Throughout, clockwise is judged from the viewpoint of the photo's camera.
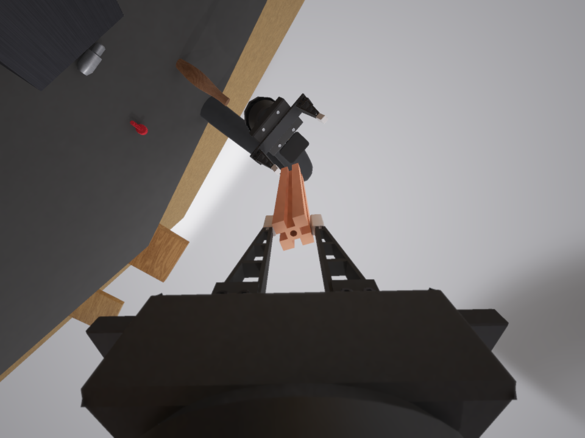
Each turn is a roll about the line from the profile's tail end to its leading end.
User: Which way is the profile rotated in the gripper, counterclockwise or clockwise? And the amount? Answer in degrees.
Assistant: Counterclockwise, 17°
